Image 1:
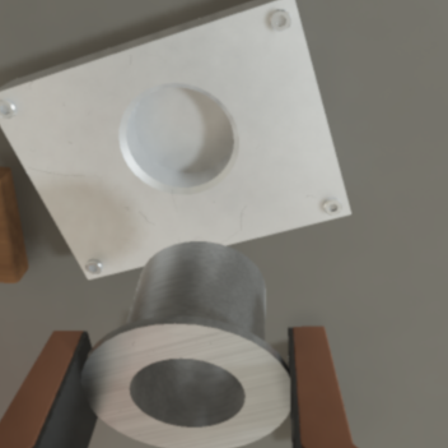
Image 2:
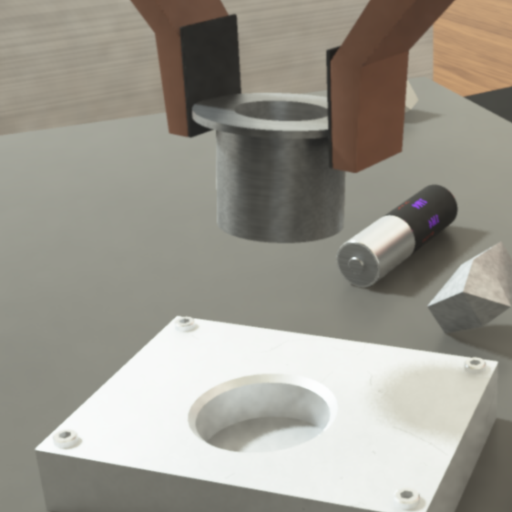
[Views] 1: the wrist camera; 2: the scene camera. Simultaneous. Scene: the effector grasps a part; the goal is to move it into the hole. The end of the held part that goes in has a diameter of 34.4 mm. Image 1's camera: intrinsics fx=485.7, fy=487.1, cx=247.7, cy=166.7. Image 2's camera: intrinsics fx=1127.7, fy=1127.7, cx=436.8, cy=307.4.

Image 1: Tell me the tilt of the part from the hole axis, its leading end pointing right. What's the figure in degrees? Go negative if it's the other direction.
-2
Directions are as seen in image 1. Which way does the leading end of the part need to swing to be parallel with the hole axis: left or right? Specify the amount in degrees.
Right, 2°
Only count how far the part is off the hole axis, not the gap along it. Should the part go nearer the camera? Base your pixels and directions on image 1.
Yes
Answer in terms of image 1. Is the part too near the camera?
No
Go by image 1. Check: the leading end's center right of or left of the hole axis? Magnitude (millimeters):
Right, 18 mm
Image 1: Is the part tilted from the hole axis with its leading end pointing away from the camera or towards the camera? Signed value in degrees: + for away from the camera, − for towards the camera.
-6
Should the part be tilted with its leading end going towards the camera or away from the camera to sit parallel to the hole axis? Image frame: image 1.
Away
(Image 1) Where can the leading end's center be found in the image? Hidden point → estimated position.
x=202, y=289
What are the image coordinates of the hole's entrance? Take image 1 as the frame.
x=179, y=142
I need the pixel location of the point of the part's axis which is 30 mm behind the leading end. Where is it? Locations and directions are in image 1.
x=188, y=390
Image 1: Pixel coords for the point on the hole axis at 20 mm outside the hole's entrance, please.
x=168, y=168
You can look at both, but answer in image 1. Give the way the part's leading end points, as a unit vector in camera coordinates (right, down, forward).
[0.03, -0.54, 0.84]
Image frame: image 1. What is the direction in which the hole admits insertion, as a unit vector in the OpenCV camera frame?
[0.03, -0.44, 0.90]
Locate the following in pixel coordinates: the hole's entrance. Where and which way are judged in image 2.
x=263, y=410
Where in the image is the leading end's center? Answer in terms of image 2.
x=280, y=223
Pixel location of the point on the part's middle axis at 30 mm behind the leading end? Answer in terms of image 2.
x=282, y=114
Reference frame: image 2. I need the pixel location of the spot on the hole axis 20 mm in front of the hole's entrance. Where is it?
x=257, y=345
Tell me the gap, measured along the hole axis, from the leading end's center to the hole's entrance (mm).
43 mm
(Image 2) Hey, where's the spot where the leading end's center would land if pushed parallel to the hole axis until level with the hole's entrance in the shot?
x=290, y=360
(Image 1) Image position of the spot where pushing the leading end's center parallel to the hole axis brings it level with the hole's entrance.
x=216, y=208
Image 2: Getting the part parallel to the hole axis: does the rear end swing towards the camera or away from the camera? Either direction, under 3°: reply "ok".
Towards
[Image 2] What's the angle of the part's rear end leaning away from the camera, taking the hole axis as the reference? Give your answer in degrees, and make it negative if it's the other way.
5
